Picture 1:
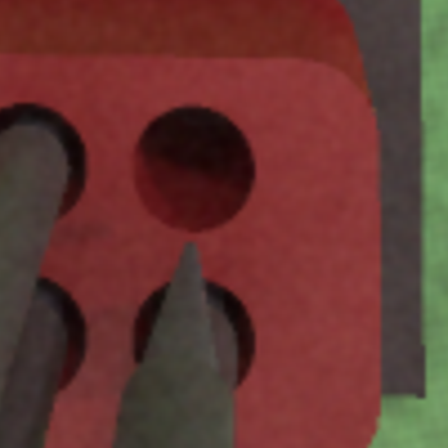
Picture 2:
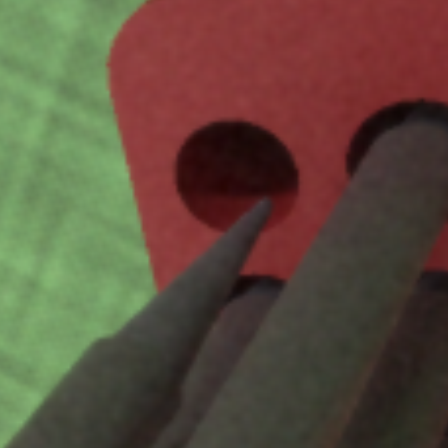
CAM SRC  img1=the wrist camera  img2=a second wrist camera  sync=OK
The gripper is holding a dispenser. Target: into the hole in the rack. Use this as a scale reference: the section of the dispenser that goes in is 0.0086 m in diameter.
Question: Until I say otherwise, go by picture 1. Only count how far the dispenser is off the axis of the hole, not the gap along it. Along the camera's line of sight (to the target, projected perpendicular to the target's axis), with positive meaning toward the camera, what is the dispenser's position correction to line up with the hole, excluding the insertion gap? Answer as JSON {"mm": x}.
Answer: {"mm": 6.1}
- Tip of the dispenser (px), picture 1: (190, 249)
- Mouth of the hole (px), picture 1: (193, 168)
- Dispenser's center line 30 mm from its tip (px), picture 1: (178, 383)
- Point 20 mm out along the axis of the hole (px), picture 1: (186, 244)
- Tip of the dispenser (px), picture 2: (266, 205)
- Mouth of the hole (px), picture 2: (235, 179)
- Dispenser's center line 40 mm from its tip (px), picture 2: (109, 409)
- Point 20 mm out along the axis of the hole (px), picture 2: (172, 263)
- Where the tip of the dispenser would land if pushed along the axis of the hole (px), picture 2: (287, 175)
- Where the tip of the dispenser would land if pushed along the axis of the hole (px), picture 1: (193, 220)

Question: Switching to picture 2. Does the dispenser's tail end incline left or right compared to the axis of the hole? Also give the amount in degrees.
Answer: Left, 2°
